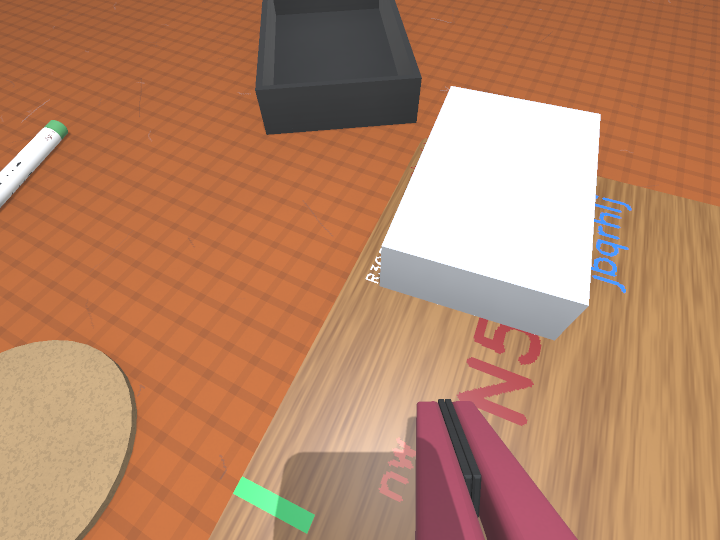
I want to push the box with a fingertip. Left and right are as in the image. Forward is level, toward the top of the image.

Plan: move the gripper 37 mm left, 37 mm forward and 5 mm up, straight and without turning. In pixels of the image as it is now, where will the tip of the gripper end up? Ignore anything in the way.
[332, 307]

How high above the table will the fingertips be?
31 mm

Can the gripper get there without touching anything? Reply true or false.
true
